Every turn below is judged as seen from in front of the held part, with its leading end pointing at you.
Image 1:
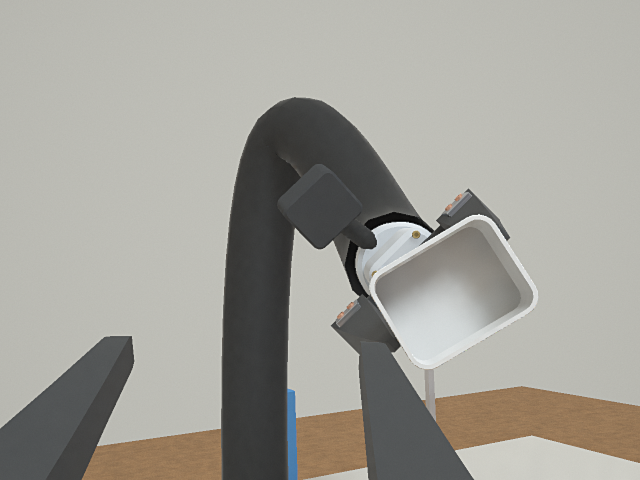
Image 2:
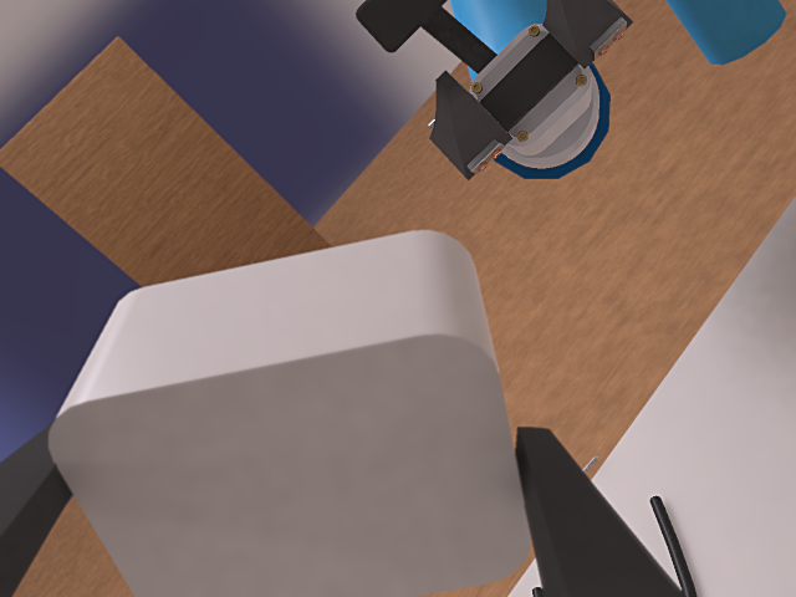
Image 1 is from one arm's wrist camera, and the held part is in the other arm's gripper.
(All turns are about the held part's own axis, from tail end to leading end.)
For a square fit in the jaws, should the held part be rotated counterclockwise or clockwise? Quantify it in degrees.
Counterclockwise, 14.0°
